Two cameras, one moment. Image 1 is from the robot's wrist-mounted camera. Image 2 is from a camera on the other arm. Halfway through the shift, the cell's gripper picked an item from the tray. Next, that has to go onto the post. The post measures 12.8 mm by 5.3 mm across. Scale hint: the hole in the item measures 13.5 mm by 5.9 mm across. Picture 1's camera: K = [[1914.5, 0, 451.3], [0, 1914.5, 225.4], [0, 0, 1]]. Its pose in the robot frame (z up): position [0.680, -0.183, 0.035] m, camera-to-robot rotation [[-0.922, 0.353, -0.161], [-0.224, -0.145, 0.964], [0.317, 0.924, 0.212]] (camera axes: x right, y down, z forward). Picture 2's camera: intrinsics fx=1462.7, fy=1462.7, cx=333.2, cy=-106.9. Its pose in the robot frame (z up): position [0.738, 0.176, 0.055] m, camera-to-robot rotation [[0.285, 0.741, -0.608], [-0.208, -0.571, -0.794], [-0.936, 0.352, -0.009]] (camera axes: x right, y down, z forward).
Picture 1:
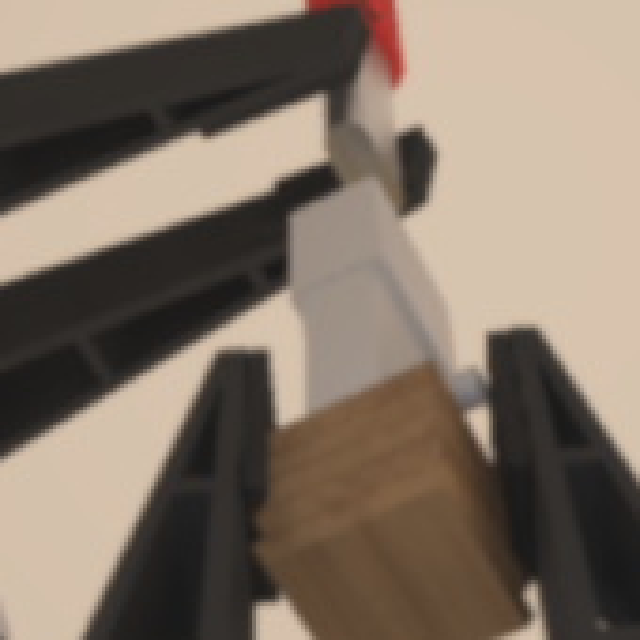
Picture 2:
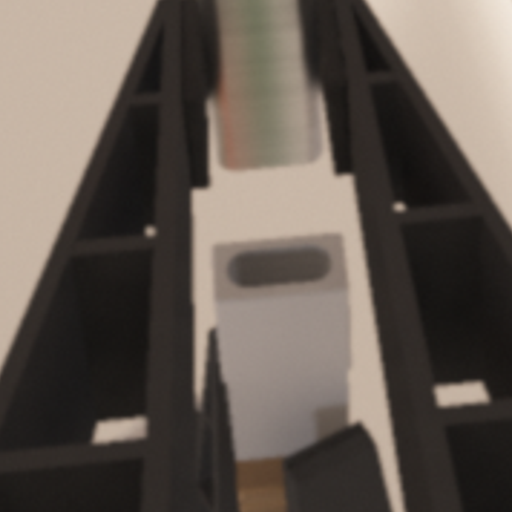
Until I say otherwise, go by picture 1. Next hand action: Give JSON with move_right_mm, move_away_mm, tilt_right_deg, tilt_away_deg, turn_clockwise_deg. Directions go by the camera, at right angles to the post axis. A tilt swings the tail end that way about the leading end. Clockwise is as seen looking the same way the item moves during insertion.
{"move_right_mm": 0.1, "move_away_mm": -0.1, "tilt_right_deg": 0, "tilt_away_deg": 0, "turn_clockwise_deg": 0}
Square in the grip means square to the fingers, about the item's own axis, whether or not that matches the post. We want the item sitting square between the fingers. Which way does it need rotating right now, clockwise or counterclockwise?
It needs rotating clockwise, by 23°.
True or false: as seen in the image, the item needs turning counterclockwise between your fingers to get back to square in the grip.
False
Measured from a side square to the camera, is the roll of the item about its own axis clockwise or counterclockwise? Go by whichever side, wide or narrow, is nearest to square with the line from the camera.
Counterclockwise
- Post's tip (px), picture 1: [363, 172]
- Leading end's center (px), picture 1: [369, 262]
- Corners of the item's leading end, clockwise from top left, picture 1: [287, 214], [374, 173], [450, 308], [365, 347]
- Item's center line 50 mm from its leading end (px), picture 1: [395, 567]
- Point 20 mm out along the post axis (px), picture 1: [370, 256]
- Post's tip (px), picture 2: [269, 151]
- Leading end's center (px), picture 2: [279, 265]
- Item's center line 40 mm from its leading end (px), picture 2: [292, 444]
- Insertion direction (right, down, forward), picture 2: [-0.03, -0.80, -0.60]
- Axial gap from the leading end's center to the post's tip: 2.10 cm
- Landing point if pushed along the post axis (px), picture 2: [269, 151]
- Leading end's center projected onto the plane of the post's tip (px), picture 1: [363, 173]
